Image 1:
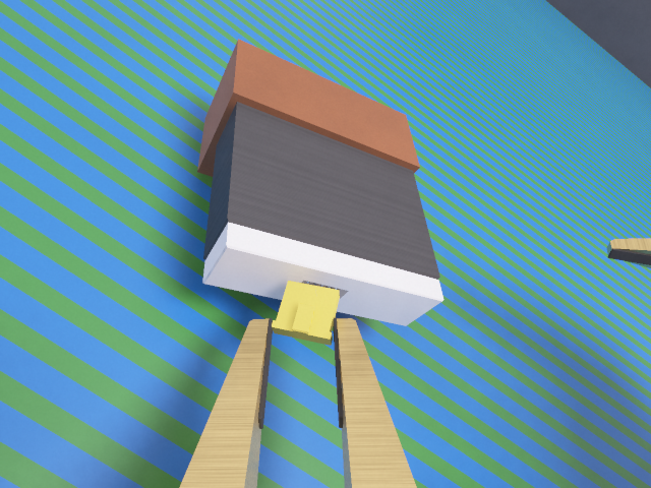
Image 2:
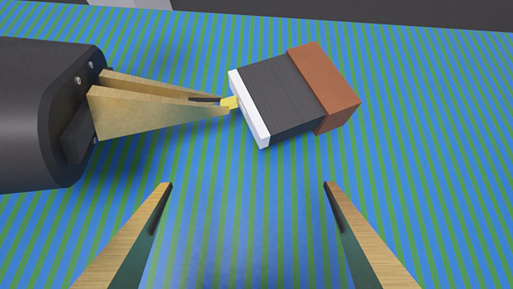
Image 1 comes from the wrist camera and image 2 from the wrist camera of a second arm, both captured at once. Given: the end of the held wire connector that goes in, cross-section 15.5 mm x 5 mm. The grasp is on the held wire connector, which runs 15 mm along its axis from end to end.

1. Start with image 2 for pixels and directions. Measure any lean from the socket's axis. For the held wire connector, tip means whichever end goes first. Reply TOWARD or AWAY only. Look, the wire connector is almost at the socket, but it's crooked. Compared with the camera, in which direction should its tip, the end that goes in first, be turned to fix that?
AWAY

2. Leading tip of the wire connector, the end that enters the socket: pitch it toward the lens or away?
Away

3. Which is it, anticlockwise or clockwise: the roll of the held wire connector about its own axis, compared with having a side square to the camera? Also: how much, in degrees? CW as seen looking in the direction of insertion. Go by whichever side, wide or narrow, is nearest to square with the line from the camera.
clockwise, 24°

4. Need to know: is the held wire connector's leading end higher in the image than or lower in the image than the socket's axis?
higher

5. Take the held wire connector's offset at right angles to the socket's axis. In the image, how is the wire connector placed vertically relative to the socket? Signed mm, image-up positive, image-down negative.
+6 mm

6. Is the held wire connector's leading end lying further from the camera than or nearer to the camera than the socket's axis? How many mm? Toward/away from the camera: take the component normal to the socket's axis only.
0 mm

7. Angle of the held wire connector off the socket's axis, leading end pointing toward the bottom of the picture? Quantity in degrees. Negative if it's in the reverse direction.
2

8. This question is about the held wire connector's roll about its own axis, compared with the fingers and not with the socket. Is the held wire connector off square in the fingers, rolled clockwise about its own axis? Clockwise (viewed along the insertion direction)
no

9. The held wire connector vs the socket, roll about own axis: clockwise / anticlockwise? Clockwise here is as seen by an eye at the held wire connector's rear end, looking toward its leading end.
anticlockwise

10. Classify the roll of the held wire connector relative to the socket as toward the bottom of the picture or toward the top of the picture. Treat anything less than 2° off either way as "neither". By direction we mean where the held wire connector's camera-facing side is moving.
up

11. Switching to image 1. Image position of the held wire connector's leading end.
(314,288)

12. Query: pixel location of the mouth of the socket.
(322,289)

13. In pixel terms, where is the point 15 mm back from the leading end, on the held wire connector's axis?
(301,335)

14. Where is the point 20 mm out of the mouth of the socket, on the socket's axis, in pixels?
(326,350)

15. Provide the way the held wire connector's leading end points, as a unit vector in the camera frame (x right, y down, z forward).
[0.23, -0.84, 0.49]

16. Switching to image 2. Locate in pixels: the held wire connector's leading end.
(237,100)

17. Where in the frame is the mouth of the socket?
(242,106)

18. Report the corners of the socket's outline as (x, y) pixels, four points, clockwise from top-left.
(238,97), (245,111), (245,114), (238,101)

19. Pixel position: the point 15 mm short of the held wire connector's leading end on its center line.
(221,105)

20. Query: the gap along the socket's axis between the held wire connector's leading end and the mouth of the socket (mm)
3 mm

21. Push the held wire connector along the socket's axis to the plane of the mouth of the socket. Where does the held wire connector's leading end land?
(239,99)

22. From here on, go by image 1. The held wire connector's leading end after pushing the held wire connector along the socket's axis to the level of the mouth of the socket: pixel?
(313,281)

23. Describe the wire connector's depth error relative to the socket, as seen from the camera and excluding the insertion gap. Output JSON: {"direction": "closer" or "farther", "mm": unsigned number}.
{"direction": "closer", "mm": 6}

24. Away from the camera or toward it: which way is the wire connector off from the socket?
toward

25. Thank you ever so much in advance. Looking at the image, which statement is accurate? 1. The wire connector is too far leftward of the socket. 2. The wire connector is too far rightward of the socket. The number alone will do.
1

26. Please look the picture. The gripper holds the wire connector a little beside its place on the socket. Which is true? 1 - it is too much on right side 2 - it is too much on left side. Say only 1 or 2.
2

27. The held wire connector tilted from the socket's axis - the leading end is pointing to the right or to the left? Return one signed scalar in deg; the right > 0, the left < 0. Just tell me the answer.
17

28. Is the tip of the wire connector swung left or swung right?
It's swung right.

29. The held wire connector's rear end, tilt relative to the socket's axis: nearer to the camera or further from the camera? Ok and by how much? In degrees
further, 6°

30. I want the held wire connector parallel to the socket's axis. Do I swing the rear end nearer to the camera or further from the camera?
nearer
